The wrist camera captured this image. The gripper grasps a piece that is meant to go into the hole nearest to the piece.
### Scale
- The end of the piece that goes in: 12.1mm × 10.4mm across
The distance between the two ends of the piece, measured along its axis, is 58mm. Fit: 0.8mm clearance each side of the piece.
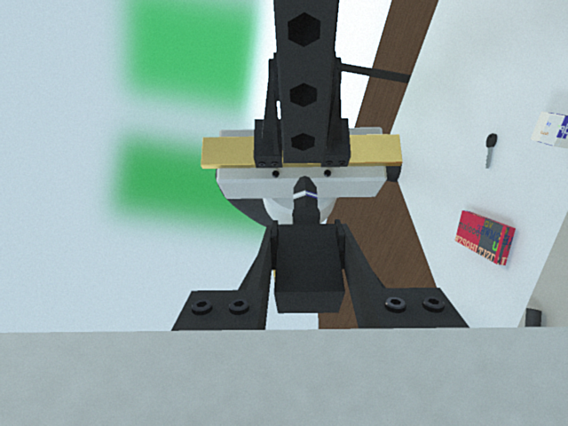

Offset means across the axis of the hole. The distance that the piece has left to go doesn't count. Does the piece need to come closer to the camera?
No.
